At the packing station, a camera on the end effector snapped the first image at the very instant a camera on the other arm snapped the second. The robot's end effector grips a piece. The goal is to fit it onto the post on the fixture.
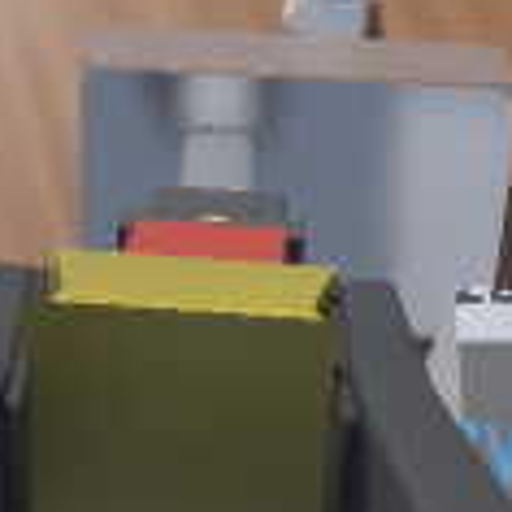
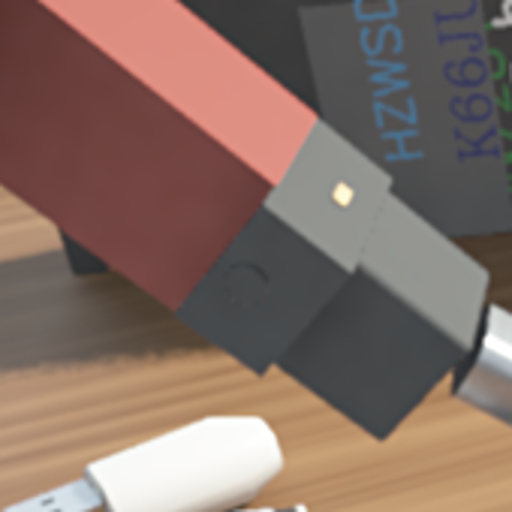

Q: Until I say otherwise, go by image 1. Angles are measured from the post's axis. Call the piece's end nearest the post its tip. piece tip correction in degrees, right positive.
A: -3

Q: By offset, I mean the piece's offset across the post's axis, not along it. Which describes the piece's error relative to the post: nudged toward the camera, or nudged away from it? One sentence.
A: It's nudged away from the camera.

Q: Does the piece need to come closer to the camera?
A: Yes.

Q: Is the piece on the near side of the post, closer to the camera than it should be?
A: No

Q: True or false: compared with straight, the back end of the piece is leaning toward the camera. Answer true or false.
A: true

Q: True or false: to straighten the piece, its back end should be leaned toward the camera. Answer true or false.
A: false

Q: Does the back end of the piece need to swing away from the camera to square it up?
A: Yes
